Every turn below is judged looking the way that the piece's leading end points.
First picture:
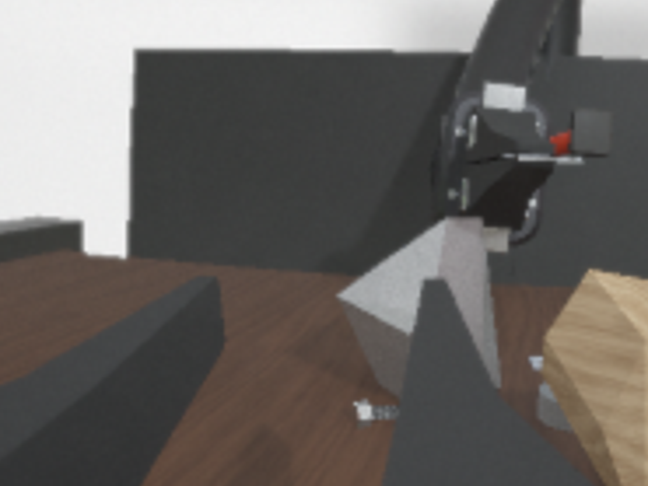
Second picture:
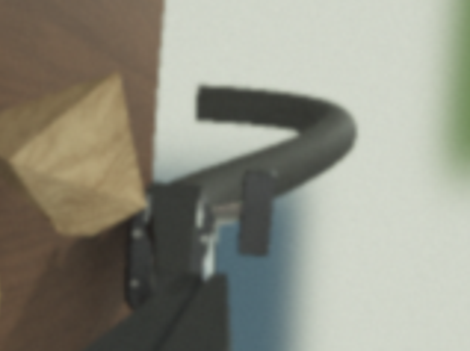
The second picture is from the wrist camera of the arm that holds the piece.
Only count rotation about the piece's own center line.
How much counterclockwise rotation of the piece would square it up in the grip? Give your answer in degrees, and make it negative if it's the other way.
4
